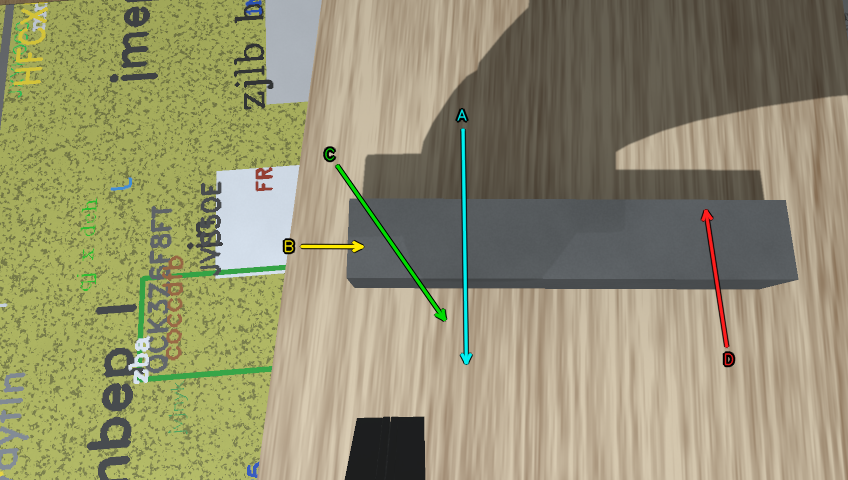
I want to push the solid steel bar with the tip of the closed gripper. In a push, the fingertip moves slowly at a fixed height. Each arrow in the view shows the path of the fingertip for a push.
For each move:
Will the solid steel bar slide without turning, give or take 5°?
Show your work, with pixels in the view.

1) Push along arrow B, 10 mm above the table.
Center of mass: (561, 245)
Path: (302, 246) to (361, 246)
The line of the push goes through the center of mass.
That leaves almost no lever to turn it.
Answer: Yes
